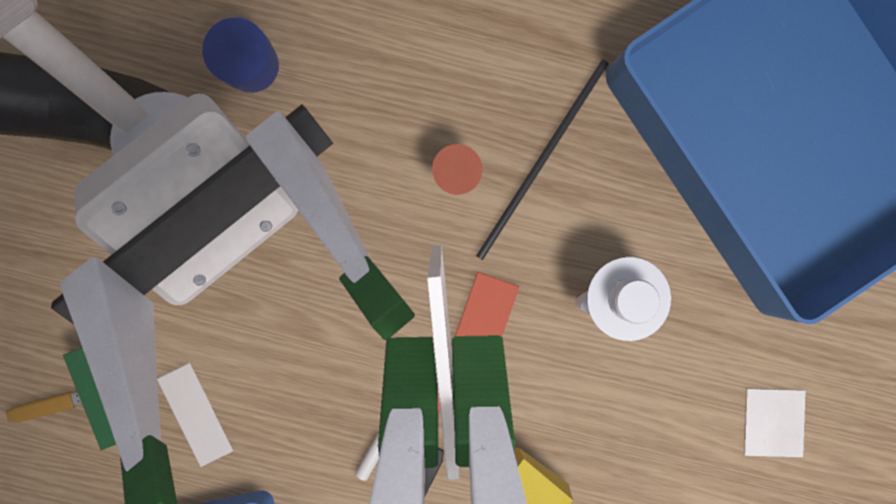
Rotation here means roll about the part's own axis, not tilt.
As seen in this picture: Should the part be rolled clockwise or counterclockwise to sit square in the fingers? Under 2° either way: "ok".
clockwise
